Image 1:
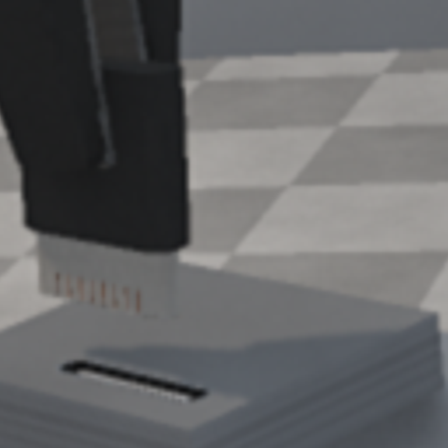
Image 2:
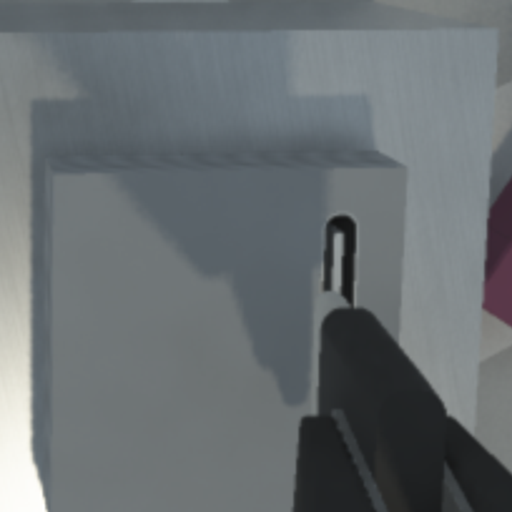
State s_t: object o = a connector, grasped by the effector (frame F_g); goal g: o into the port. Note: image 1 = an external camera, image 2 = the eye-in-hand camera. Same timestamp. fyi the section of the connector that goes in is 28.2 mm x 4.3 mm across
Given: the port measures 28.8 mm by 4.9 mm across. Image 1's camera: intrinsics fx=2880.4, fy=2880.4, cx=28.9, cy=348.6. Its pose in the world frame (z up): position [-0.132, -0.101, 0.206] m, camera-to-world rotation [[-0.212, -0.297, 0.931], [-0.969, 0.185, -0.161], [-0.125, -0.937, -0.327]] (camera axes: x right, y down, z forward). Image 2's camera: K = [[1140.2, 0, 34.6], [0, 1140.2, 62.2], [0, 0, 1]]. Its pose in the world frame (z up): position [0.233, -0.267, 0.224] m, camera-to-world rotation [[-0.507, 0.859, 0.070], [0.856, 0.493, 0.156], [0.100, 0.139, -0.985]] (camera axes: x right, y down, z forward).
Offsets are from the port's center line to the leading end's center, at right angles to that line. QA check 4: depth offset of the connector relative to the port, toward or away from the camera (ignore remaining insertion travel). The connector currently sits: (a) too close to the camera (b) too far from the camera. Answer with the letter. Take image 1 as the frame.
b

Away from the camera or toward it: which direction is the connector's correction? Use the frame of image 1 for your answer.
Toward the camera.

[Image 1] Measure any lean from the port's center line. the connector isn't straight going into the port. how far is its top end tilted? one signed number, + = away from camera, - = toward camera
+4°

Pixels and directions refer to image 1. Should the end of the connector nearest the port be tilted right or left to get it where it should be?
right

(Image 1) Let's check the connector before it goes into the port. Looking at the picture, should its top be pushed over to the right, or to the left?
Left

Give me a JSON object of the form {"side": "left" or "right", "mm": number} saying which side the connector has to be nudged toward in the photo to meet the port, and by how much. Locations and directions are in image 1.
{"side": "right", "mm": 2}

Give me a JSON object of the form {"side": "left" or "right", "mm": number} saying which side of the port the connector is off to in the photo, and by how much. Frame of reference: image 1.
{"side": "left", "mm": 2}
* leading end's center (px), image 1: (109, 303)
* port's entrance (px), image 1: (132, 380)
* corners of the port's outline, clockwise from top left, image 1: (54, 369), (77, 359), (214, 392), (190, 403)
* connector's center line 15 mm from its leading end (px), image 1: (104, 204)
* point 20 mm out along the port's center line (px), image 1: (116, 250)
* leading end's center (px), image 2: (326, 384)
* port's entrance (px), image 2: (337, 306)
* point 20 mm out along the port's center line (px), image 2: (391, 358)
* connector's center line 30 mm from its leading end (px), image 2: (390, 490)
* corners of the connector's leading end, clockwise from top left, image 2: (314, 292), (345, 292), (337, 474), (308, 474)
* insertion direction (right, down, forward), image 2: [-0.10, -0.14, 0.99]
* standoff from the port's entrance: 9 mm
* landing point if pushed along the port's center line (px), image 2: (305, 359)
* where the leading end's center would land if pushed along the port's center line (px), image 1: (116, 361)

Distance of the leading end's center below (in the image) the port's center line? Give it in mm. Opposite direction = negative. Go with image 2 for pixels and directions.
+8
